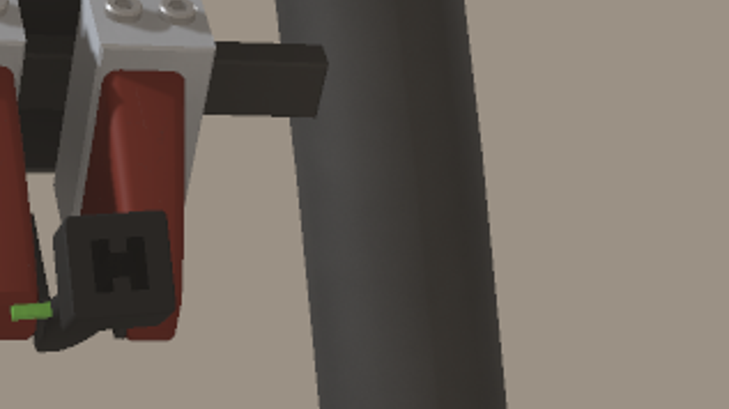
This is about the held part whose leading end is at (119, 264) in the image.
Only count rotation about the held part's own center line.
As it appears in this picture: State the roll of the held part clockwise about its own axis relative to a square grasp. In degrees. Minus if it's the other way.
-5
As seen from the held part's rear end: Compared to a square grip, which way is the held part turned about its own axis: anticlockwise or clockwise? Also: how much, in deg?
clockwise, 5°
